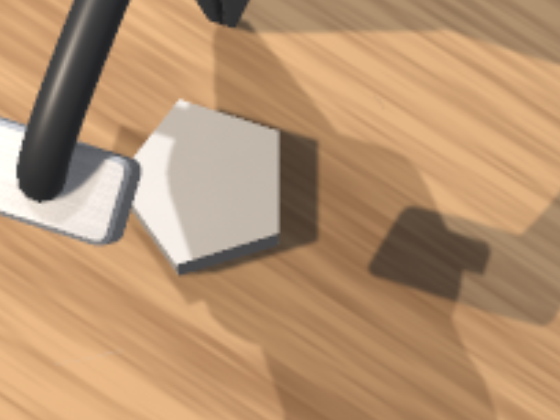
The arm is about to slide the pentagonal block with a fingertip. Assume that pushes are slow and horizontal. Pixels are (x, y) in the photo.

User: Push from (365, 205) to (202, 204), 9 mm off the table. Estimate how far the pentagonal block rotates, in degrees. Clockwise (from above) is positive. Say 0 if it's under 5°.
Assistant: 24

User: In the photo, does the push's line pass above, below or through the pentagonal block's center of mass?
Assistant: Below it
